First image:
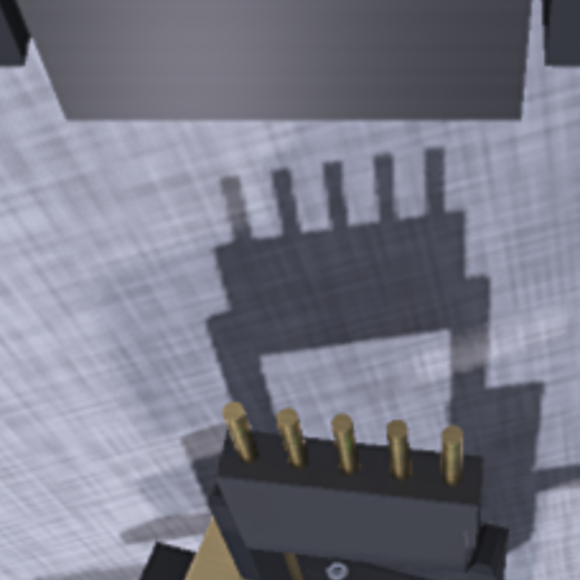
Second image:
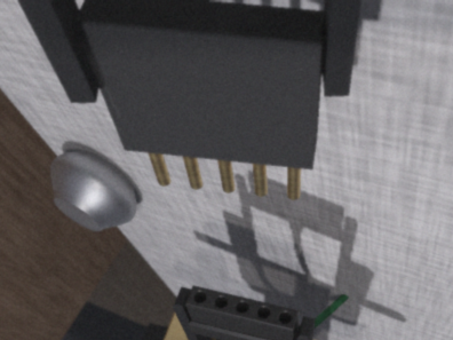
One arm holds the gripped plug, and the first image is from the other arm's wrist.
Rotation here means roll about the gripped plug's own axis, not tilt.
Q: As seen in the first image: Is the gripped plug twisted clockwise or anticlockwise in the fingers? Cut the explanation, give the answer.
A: Anticlockwise

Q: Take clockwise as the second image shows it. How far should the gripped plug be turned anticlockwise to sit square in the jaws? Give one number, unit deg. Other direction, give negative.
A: 9

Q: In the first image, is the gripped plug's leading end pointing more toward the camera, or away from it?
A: Toward

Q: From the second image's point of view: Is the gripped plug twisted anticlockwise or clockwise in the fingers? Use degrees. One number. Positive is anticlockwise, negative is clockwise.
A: -9
